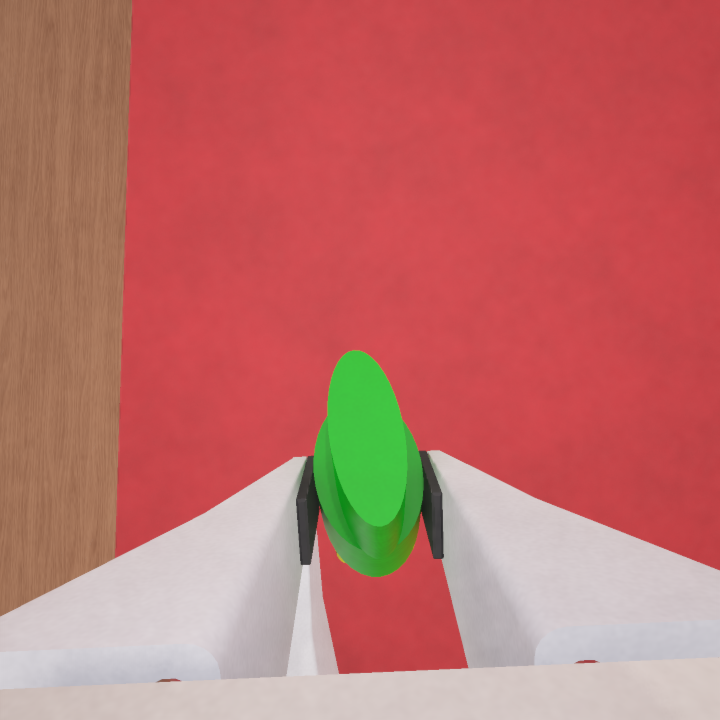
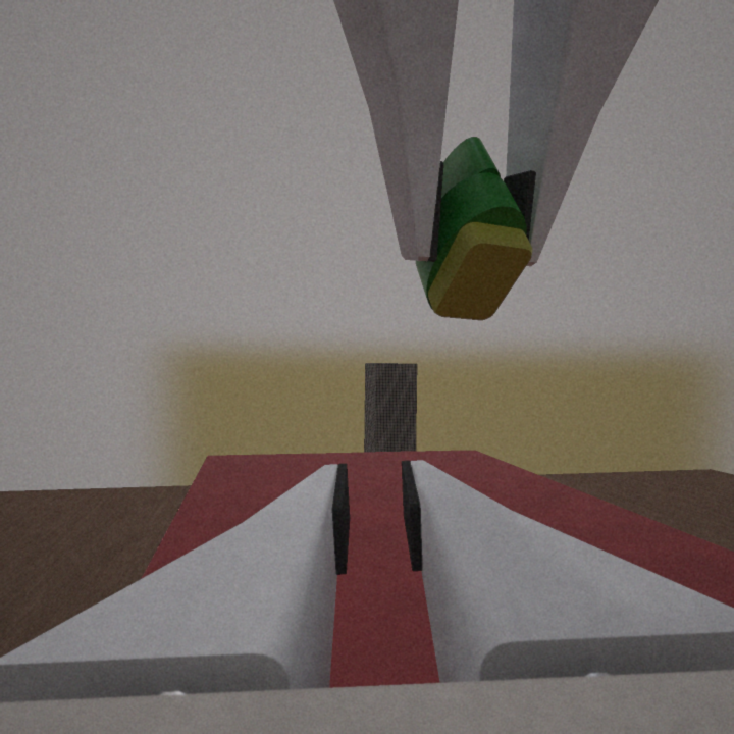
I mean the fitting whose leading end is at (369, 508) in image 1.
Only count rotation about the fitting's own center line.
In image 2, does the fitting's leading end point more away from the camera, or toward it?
Toward
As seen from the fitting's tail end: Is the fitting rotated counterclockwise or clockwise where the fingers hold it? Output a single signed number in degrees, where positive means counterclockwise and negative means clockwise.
5
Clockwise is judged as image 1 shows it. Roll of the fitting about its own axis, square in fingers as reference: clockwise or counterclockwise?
Counterclockwise
